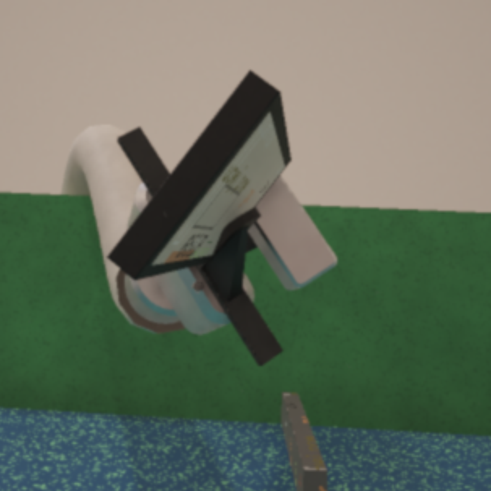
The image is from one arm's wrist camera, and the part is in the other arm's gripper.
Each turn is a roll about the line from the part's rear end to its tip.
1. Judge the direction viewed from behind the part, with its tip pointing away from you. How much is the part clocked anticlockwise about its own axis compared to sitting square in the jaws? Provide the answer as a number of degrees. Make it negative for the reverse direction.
-19
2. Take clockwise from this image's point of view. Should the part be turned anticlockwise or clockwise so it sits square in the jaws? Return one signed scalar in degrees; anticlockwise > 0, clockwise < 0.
-19
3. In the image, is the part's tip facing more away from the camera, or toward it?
Toward
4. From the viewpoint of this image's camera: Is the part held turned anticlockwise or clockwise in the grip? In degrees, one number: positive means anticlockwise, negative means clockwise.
+19
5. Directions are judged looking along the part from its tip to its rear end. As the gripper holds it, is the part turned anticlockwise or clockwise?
Anticlockwise
